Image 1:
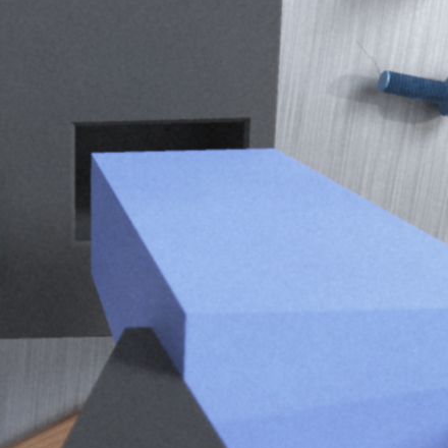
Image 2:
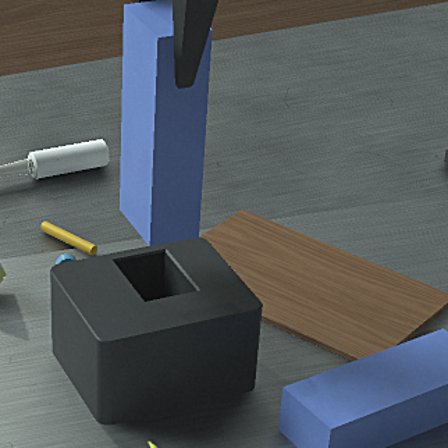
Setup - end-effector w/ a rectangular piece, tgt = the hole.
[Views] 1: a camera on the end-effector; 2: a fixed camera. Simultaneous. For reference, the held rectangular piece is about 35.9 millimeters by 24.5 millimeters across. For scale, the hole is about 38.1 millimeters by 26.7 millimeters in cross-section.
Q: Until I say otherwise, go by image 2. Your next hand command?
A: It's lined up and straight, so slide it straight in.
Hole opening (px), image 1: (159, 183)
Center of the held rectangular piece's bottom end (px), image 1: (181, 211)
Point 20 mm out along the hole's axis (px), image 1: (175, 201)
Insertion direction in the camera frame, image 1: [0.01, -0.26, 0.97]
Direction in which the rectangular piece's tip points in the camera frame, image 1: [0.01, -0.26, 0.96]
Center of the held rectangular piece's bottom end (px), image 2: (158, 223)
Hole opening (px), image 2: (155, 274)
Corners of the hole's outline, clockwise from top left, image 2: (114, 260), (165, 249), (197, 289), (145, 300)
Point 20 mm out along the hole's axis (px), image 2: (156, 237)
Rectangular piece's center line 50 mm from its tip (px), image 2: (163, 121)
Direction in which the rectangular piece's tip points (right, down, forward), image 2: [-0.03, 0.74, 0.67]
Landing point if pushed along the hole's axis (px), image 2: (156, 274)
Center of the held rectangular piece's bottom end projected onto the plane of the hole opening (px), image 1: (157, 185)

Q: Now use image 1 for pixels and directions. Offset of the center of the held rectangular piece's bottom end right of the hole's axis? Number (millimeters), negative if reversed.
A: 0
